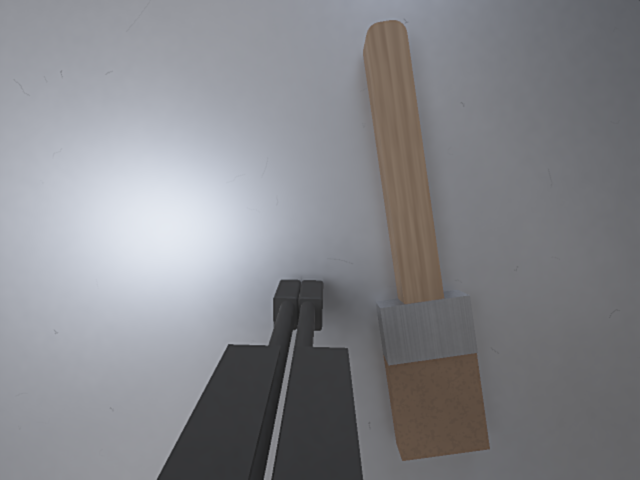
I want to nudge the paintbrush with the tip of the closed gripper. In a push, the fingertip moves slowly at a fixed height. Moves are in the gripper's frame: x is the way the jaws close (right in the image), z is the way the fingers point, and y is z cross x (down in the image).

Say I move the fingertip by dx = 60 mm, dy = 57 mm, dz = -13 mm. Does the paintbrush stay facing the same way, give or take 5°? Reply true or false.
false

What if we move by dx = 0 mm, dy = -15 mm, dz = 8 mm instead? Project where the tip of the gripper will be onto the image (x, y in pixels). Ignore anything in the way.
[302, 258]

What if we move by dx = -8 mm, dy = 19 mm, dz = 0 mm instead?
[285, 330]
